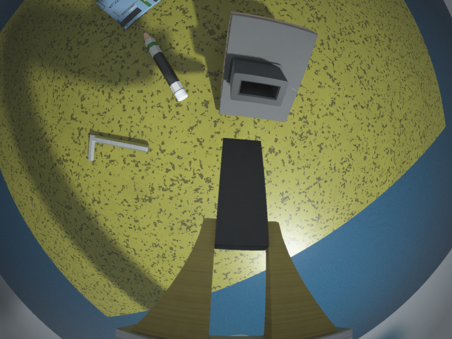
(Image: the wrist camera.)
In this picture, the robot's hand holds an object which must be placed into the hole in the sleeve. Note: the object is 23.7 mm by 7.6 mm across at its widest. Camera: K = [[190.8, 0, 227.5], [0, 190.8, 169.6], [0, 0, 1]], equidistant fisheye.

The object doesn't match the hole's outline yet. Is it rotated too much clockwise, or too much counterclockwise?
It's rotated too much counterclockwise.
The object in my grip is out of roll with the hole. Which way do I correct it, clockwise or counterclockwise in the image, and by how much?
Clockwise, by 3°.
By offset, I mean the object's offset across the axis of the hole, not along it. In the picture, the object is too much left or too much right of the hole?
Too much left
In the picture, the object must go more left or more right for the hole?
More right
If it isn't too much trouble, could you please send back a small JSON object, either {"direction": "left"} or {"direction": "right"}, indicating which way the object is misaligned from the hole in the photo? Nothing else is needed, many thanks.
{"direction": "left"}
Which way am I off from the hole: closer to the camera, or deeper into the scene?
Deeper into the scene.
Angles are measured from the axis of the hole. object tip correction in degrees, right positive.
-2
